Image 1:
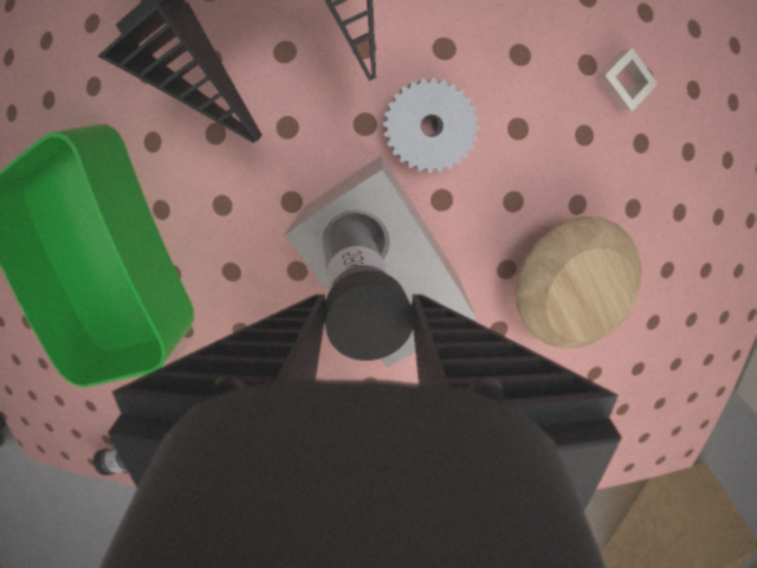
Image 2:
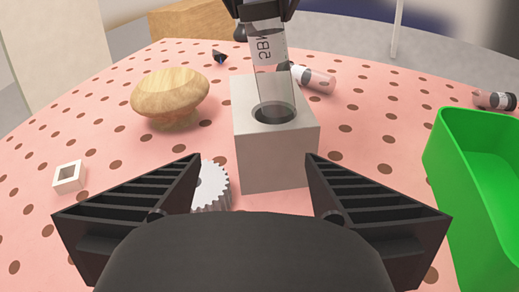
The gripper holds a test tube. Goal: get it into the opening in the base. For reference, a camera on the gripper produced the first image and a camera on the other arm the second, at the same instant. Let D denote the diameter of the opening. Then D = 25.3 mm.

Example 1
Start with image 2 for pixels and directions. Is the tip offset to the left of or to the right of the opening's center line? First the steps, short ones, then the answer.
Tip at (279, 111), opening at (274, 111)
Gap along the axis ≈ 1.8 mm
Pushed straight in, it lands at (279, 113)
Its miss has a component of 4.9 px to the right
Scale that way ≈ 1.58 px/mm
Offset = 4.9 / 1.58 = 3.1 mm
So: Right

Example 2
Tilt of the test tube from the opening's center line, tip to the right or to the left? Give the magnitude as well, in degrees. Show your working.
Tip at (279, 111)
50 mm back along its center line: (265, 32)
If it were straight, that would be at (278, 33)
The difference has a component of 12.6 px to the left
At about 1.82 px/mm, that's 12.6 / 1.82 = 6.9 mm
Its back end leans asin(6.9 / 50) = 8° that way, so its tip points to the right
So: 8° right

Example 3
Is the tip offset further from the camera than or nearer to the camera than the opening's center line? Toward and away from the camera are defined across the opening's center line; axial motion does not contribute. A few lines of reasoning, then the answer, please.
Image 2: tip at (279, 111), opening at (274, 111)
Image 1: tip at (347, 242), opening at (356, 242)
Let g be the gap along the axis, d the offset away from image 2's camera, and s the offset to the right in image 2
s ≈ 3.1 mm
In image 2 it looks 0.4 mm out along the axis: 0.85 g + 0.53 d - 0.01 s = 0.4
In image 1 it looks 0.6 mm out along the axis: 0.32 g + 0.79 d + 0.52 s = 0.6
Solving: g = 1.7 mm, d = -2.0 mm
So: Nearer

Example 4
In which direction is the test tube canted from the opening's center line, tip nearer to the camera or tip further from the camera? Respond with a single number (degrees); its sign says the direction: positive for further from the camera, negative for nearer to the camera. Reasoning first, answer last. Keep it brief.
If it were straight, the test tube would be seen about 58° from end-on
It's seen about 64° from end-on
Its back end leans 64 - 58 = 6° further from the camera, so its tip points nearer to the camera
So: -6
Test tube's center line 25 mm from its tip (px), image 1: (353, 264)
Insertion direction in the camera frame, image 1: [0.00, -0.41, 0.91]
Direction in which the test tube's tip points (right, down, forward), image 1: [-0.16, -0.43, 0.89]
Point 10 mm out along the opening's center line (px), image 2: (273, 98)
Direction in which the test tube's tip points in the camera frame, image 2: [0.17, 0.83, 0.53]
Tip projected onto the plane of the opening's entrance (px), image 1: (347, 241)
